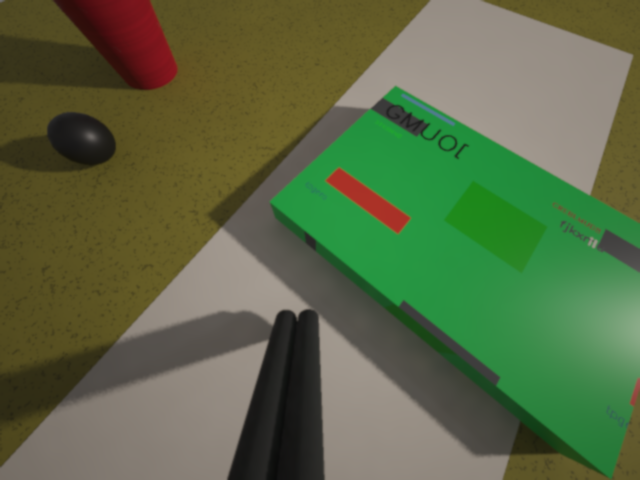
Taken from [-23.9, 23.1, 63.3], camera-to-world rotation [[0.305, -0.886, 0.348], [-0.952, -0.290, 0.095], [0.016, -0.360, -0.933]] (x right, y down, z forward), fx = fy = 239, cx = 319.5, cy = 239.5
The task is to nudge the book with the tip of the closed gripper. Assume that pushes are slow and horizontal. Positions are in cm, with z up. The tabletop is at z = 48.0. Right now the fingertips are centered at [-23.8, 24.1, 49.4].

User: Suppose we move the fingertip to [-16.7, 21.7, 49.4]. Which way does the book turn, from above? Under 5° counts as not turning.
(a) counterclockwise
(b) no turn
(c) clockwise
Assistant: c

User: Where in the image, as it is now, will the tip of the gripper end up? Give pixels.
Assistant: [370, 224]

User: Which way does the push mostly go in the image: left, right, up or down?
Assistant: up

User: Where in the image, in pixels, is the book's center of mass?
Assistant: [460, 231]
